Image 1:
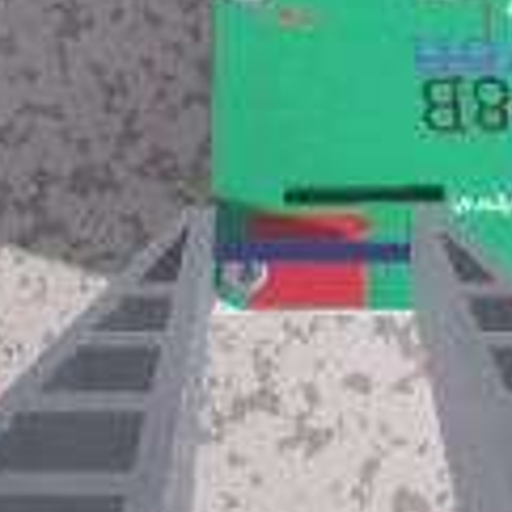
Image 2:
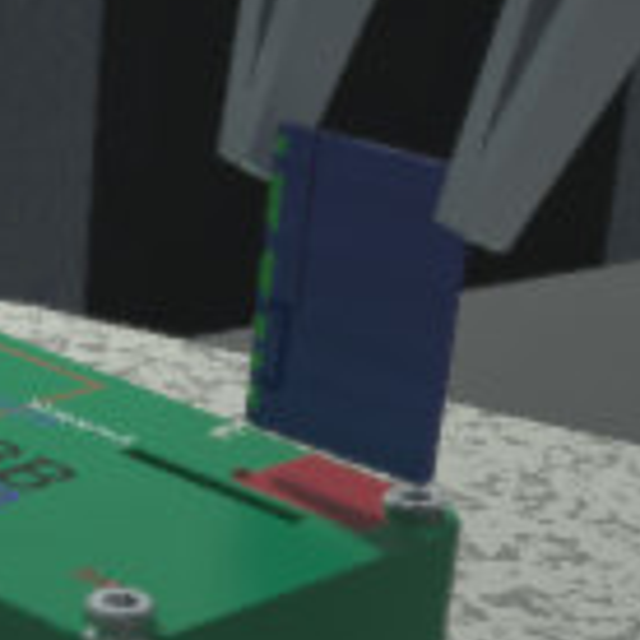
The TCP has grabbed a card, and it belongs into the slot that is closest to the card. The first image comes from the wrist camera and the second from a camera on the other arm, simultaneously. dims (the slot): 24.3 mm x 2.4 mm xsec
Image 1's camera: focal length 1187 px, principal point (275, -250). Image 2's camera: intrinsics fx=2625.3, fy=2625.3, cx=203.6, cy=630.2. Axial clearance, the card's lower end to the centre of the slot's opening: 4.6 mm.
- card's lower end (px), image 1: (301, 247)
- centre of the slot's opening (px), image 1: (363, 193)
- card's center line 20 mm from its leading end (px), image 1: (307, 250)
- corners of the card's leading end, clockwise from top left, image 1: (219, 240), (383, 240), (383, 255), (219, 255)
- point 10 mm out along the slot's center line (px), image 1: (368, 187)
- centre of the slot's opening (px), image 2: (212, 483)
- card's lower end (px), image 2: (336, 453)
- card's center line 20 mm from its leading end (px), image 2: (360, 264)
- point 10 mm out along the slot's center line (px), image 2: (220, 392)
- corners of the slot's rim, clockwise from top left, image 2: (121, 452), (137, 447), (308, 516), (292, 522)
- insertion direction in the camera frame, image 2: [-0.08, 0.91, 0.41]
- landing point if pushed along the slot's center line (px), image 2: (331, 495)
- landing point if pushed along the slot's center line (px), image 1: (301, 249)
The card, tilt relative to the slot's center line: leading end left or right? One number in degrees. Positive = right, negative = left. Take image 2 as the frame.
-1
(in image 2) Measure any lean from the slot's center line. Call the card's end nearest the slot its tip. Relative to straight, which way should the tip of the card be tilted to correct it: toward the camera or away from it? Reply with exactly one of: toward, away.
away
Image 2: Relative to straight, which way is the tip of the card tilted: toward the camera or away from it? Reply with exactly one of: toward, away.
toward
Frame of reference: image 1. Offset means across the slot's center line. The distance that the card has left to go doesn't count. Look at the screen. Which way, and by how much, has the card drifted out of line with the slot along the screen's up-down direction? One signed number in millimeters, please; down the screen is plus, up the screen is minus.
+7.9 mm
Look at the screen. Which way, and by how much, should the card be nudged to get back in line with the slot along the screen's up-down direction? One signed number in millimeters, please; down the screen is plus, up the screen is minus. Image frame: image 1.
-7.9 mm
